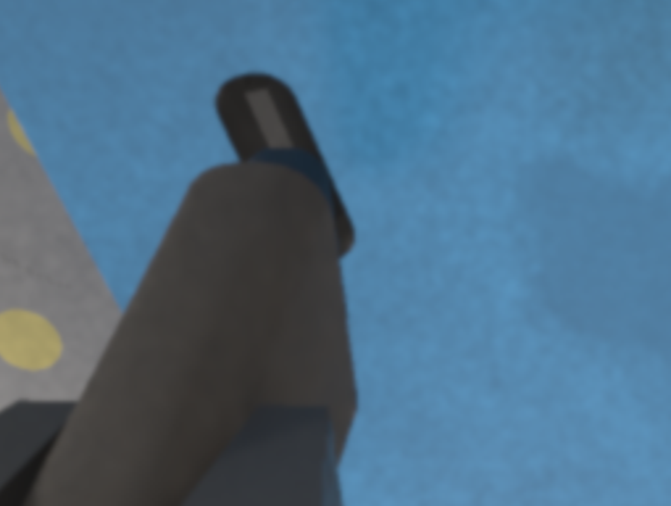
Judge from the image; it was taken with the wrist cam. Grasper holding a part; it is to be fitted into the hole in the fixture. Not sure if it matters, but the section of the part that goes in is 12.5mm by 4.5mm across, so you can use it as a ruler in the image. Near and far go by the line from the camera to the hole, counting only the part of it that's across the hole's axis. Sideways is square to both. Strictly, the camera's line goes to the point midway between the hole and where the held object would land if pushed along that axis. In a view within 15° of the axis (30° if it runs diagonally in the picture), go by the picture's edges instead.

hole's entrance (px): [286, 171]
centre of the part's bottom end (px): [299, 245]
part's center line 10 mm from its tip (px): [260, 342]
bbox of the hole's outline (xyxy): [215, 73, 354, 263]
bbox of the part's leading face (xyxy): [248, 144, 348, 339]
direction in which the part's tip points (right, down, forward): [0.02, -0.62, 0.79]
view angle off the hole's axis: 31°

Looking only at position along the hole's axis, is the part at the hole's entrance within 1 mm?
no
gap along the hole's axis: 9.8 mm
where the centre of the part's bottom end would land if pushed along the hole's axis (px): [333, 162]
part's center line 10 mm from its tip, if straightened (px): [260, 342]

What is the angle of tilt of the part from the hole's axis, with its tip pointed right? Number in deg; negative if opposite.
0

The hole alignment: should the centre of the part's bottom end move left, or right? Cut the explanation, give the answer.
left

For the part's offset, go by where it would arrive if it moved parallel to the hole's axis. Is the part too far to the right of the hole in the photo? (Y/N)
Y

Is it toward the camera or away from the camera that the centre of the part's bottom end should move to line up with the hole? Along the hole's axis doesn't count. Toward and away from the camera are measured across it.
away

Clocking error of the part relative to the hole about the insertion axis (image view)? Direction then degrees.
CW 15 deg
